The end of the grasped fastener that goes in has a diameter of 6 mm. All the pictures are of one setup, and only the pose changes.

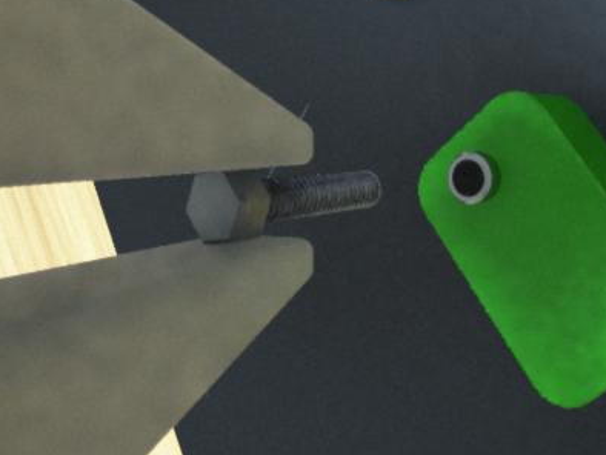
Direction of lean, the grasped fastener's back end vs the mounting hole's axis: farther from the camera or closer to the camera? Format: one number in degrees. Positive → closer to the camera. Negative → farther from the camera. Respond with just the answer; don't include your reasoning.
0
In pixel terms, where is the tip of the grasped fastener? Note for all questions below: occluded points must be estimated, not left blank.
[367, 189]

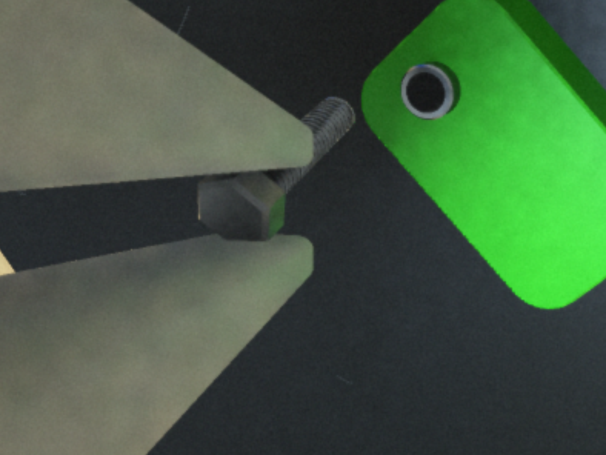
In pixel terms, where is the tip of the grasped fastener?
[338, 112]

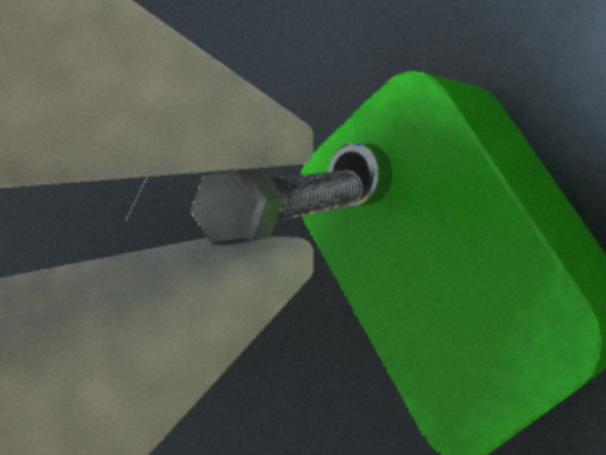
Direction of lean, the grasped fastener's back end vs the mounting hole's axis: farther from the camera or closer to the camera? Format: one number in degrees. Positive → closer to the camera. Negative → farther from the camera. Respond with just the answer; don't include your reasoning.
+10
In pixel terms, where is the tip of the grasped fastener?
[346, 188]

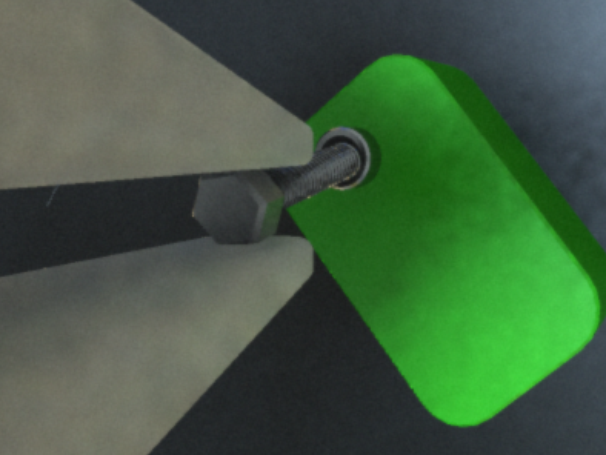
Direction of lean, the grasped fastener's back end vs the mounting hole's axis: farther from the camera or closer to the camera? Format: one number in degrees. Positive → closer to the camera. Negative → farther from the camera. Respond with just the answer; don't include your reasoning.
0
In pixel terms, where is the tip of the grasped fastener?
[344, 160]

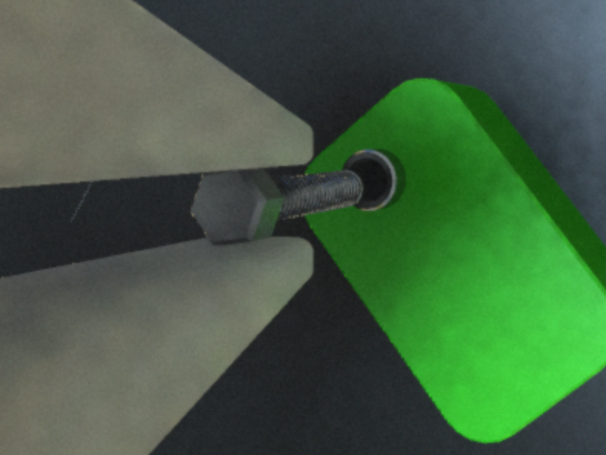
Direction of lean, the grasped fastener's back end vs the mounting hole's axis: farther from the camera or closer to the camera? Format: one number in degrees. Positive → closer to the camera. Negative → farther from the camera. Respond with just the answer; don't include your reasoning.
0
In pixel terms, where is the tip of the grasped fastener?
[346, 188]

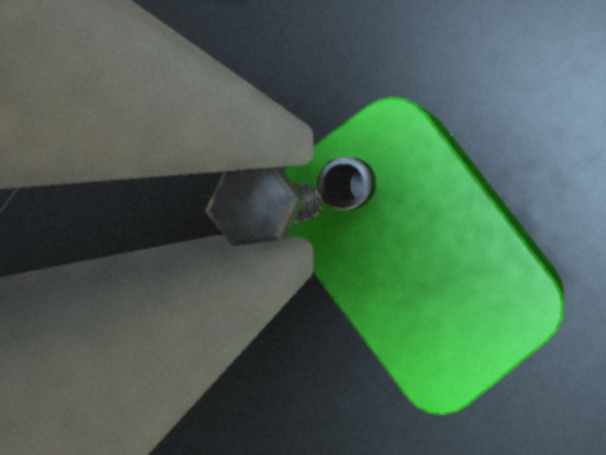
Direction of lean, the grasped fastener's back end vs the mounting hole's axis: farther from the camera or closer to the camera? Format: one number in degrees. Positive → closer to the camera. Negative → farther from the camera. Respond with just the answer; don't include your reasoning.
+8
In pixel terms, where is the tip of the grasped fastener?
[303, 202]

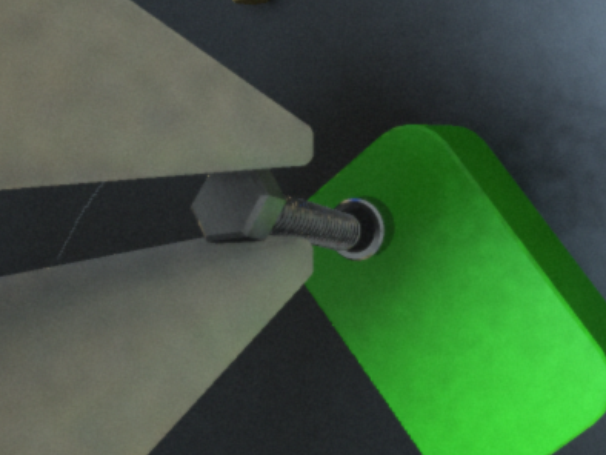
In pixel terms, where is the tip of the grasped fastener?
[344, 232]

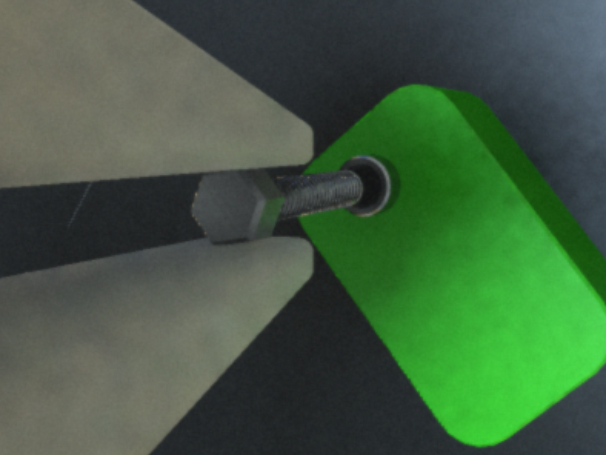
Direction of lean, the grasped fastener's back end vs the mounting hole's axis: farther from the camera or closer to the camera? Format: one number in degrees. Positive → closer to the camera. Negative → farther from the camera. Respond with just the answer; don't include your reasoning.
0
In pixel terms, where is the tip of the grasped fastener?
[346, 188]
